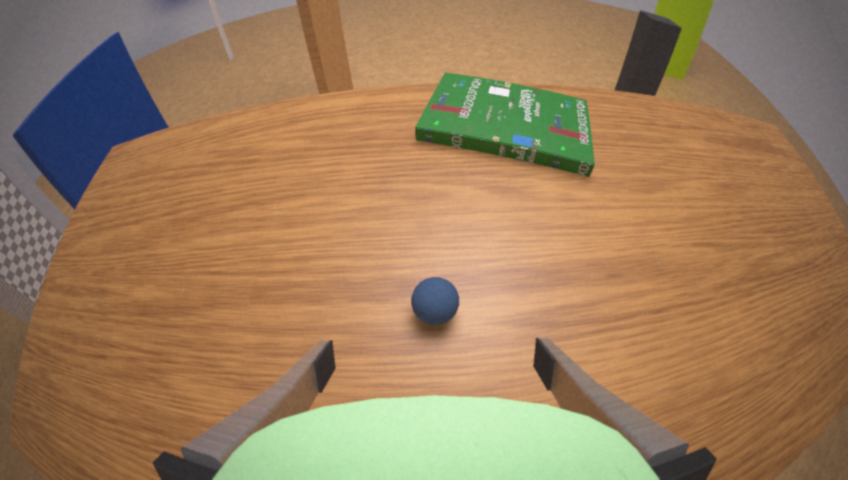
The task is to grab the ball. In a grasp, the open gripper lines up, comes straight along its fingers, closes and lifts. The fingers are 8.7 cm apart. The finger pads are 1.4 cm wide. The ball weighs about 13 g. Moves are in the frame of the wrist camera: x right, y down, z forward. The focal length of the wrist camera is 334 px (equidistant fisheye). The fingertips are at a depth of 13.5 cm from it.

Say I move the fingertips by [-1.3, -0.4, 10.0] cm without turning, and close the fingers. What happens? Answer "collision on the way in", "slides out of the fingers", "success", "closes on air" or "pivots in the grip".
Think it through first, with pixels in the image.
Open fingertips: [352, 302] and [472, 302]
Their height above the table: 1.8 cm
Way in: clear.
The fingers overlap it by 1.6 cm from their tips.
Width at the pads: 3.3 cm
Once gripped, the pads press on it about 15° from head-on.
Weight: about 13 g
Center of mass: [435, 301]
The pads can hold that.
Answer: success

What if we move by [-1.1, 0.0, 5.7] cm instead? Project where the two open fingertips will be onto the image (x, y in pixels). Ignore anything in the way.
[340, 322] and [486, 322]

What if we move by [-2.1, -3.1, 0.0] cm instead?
[286, 282] and [489, 282]

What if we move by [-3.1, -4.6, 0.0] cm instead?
[266, 248] and [466, 245]

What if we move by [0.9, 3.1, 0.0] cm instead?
[358, 415] and [546, 410]
